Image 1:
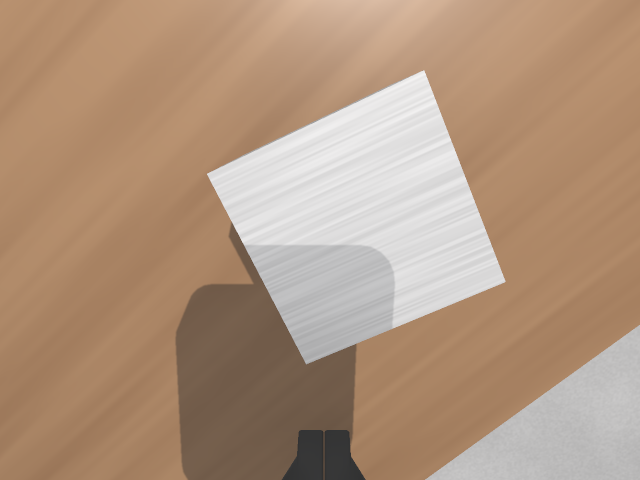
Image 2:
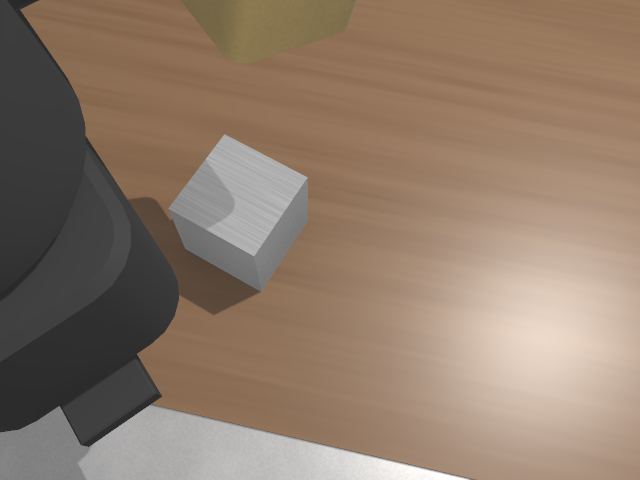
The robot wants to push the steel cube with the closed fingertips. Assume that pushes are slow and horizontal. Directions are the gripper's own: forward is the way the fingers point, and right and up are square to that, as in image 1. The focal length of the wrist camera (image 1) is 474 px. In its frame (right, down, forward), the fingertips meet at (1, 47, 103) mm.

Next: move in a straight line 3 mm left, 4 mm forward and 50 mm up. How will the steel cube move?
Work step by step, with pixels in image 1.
The push goes from (323, 454) to (307, 232).
In image 1, it goes mostly up.
The center of mass is at (353, 207). Projected to the push's height, it's at (351, 199).
The push's line passes left of the center of mass.
Pushing up, left of the center of mass, turns it clockwise.
Answer: It slides, and turns clockwise by about 25° (seen from above).
